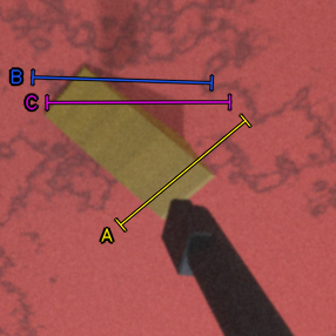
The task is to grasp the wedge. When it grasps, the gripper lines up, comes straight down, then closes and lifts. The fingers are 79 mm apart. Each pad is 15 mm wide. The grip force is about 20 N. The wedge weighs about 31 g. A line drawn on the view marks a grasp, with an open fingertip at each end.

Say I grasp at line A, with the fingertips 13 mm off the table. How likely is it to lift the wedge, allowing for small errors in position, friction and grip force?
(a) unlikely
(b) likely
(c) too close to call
b
